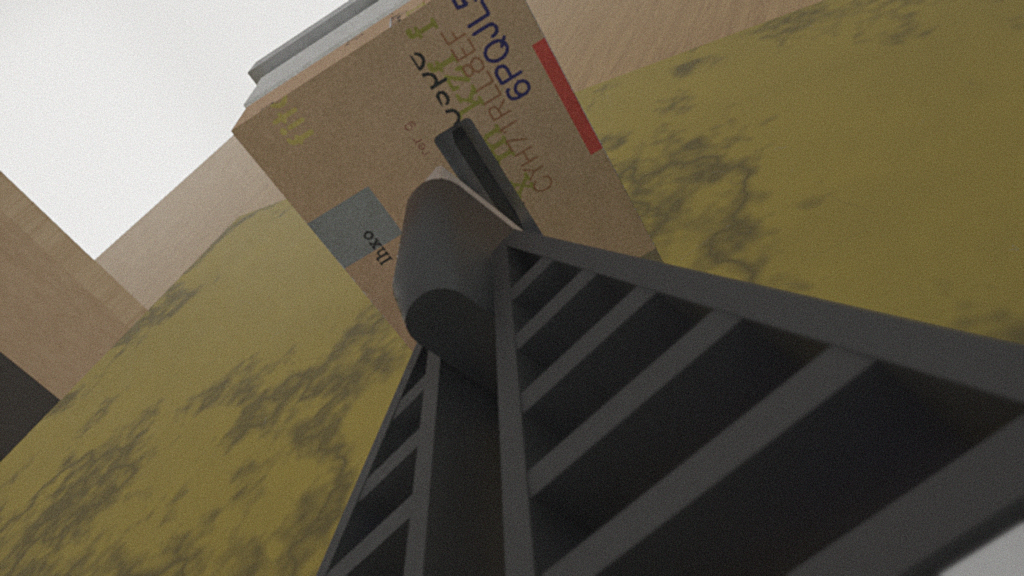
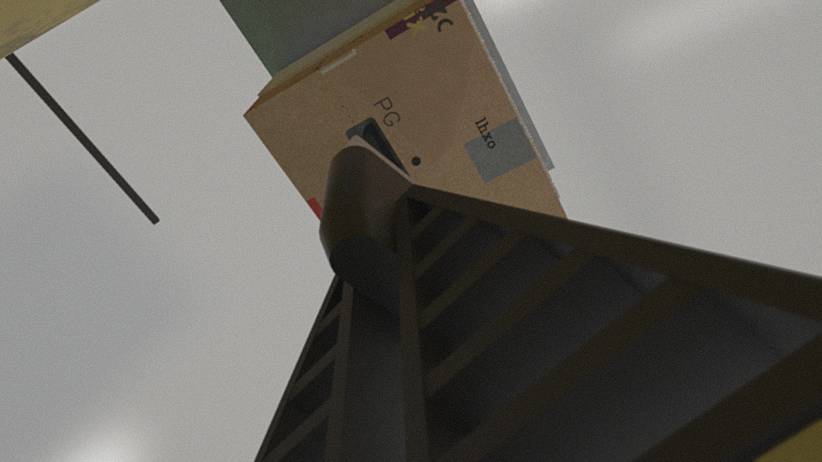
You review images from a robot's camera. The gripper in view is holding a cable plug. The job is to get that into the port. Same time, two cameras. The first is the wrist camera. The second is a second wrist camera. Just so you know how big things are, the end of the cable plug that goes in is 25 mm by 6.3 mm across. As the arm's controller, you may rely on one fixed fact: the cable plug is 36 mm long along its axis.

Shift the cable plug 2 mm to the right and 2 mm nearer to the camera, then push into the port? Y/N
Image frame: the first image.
No. Swing the cable plug's tail end 4° to the right, pivoting on its leading end. Turn it 18° clockwise, as seen from its tail end. Then make that move, and slide it straight in.
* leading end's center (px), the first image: [489, 227]
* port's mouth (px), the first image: [491, 190]
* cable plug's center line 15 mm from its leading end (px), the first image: [492, 272]
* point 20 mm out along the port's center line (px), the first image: [507, 242]
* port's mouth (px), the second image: [390, 174]
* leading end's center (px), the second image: [395, 184]
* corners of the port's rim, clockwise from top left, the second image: [343, 131], [372, 115], [433, 214], [406, 227]
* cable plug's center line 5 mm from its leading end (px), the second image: [396, 195]
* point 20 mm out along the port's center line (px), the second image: [384, 218]
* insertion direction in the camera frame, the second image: [0.02, -0.49, 0.87]
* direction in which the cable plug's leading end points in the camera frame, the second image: [-0.06, -0.49, 0.87]
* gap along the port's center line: 10 mm
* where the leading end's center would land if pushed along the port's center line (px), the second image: [397, 165]
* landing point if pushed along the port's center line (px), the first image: [482, 203]
